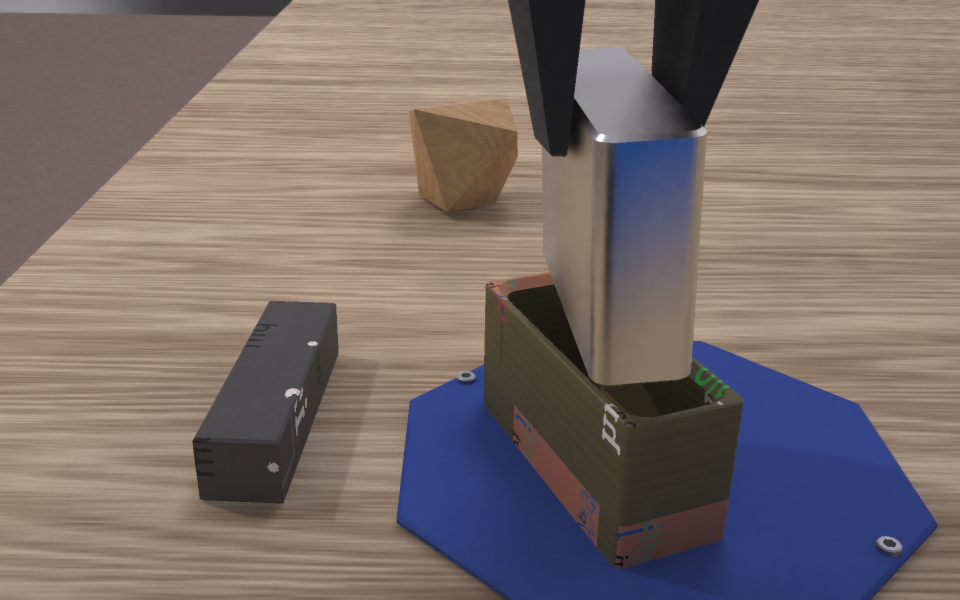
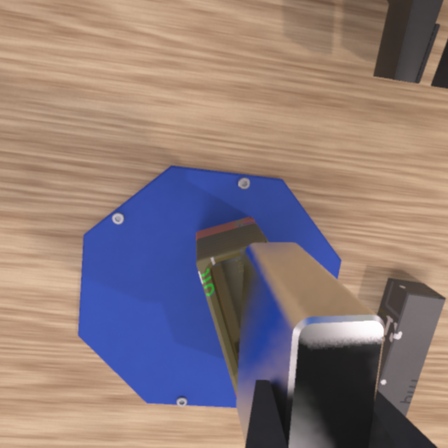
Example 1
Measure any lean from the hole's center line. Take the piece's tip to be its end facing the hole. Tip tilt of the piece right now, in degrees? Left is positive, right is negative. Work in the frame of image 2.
+3°
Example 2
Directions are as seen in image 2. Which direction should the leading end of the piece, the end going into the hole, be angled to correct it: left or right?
right
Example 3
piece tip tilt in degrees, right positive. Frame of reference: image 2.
-3
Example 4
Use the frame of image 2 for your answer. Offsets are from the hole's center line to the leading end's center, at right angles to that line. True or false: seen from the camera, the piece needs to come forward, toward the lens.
False
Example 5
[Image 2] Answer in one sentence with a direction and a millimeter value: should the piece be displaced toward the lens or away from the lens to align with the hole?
It should be displaced 8.0 mm away from the lens.
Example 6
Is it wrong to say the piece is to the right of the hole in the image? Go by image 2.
No
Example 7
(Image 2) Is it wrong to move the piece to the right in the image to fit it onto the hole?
Yes
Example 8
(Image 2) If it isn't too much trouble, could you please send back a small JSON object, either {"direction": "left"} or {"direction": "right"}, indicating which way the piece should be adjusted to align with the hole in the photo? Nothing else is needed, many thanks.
{"direction": "left"}
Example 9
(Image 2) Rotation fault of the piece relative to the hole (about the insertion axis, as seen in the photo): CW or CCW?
CW
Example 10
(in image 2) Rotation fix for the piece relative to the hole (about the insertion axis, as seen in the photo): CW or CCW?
CCW
